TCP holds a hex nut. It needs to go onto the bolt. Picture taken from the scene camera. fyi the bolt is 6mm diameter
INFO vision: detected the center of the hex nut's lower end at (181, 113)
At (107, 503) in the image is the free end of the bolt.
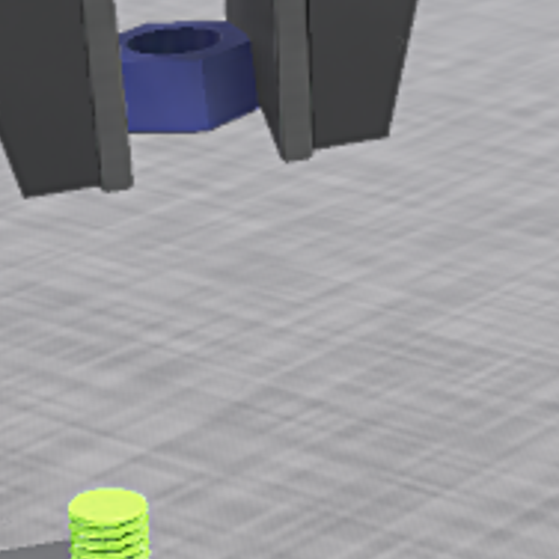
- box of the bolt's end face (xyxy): [68, 487, 146, 519]
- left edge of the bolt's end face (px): (68, 504)
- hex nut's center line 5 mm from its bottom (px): (174, 42)
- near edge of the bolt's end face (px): (107, 519)
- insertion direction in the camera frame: [-0.02, 0.89, 0.46]
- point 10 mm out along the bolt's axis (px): (101, 377)
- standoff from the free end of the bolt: 30 mm
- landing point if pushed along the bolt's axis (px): (193, 504)
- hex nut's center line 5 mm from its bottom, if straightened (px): (179, 41)
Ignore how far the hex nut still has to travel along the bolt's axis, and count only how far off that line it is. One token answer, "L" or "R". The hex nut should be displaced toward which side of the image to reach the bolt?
L
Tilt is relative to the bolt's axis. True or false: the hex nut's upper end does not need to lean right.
false
